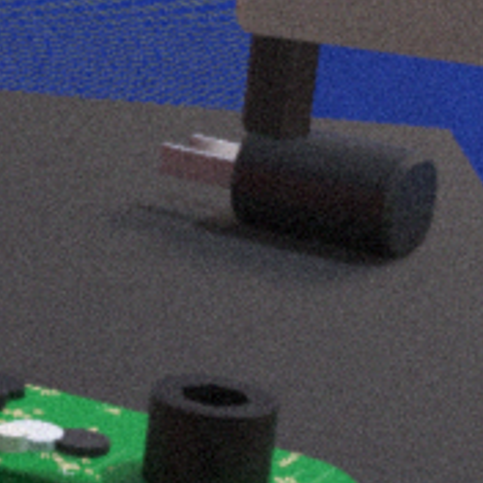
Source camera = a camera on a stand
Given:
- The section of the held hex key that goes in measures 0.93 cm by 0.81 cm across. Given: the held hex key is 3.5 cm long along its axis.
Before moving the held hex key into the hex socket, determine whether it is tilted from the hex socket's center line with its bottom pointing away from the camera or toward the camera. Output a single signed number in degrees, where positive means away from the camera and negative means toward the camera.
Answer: 0

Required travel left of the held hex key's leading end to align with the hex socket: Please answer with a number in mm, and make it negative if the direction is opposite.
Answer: 3.6

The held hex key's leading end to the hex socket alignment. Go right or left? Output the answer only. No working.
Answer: left

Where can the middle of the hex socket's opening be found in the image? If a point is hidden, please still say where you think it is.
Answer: [214, 395]

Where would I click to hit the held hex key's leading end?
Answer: [274, 133]

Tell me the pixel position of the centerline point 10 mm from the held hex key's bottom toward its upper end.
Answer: [283, 56]

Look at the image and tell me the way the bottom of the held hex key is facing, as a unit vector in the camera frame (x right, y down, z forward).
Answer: [-0.06, 0.96, 0.26]

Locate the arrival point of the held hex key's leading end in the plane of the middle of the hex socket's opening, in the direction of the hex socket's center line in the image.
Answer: [241, 401]

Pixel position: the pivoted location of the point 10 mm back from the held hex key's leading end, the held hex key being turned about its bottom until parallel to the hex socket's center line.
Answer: [283, 56]

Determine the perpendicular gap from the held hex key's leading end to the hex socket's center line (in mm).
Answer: 3.8 mm
